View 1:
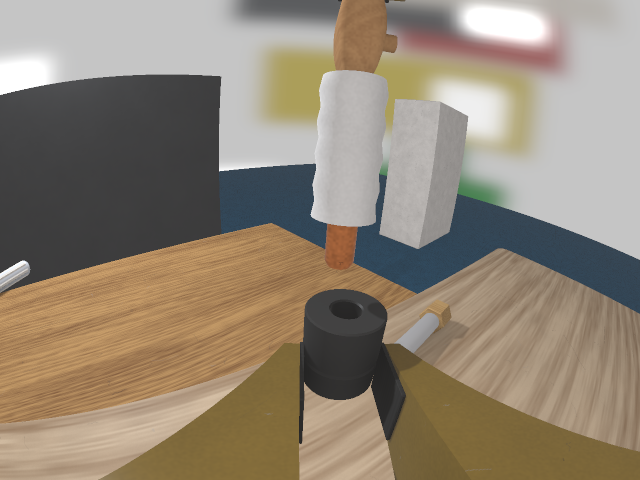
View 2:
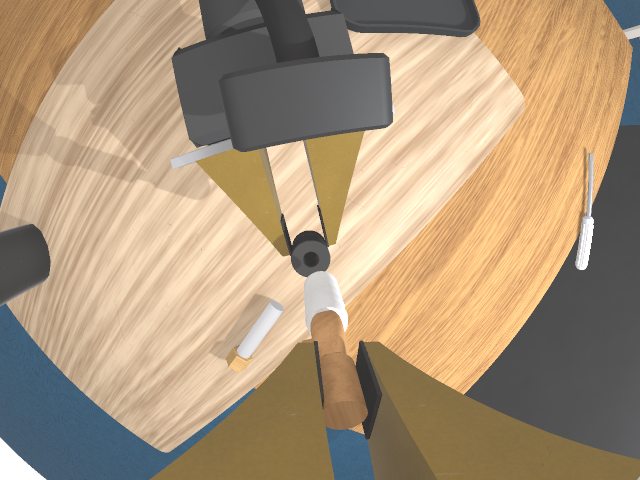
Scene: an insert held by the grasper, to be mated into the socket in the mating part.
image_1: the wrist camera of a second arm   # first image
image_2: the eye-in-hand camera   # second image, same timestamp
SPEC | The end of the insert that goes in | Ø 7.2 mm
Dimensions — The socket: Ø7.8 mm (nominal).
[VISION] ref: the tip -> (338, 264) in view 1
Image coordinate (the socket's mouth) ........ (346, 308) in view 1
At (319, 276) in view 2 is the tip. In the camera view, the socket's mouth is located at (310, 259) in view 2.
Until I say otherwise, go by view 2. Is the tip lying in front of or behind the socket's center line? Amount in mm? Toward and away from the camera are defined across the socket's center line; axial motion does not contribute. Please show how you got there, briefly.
View 2: tip at (319, 276), socket at (310, 259)
View 1: tip at (338, 264), socket at (346, 308)
Let g be the gap along the axis, d the offset away from view 2's camera, and s the offset to the right in view 2
s ≈ 2.8 mm
In view 2 it looks 8.8 mm out along the axis: 0.33 g + 0.95 d - 0.03 s = 8.8
In view 1 it looks 10.6 mm out along the axis: 0.84 g + 0.55 d - 0.06 s = 10.6
Solving: g = 8.7 mm, d = 6.3 mm
Answer: Behind, 6.3 mm
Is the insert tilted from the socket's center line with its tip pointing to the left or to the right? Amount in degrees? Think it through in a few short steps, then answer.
Tip at (319, 276)
50 mm back along its center line: (329, 334)
If it were straight, that would be at (329, 334)
The difference has a component of 0.2 px to the left
At about 3.06 px/mm, that's 0.2 / 3.06 = 0.1 mm
Its tail end leans asin(0.1 / 50) = 0° that way
Answer: 0 degrees
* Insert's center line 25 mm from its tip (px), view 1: (348, 162)
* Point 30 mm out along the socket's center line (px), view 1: (361, 183)
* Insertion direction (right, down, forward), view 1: [-0.07, 0.94, 0.34]
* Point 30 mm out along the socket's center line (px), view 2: (313, 283)
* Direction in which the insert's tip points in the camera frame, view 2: [-0.07, -0.26, 0.96]
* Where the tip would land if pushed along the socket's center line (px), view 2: (317, 270)
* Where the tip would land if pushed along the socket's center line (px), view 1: (335, 294)
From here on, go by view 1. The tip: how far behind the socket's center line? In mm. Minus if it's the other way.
6.1
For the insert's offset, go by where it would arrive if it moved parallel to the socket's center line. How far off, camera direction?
6.1 mm too far from the camera.
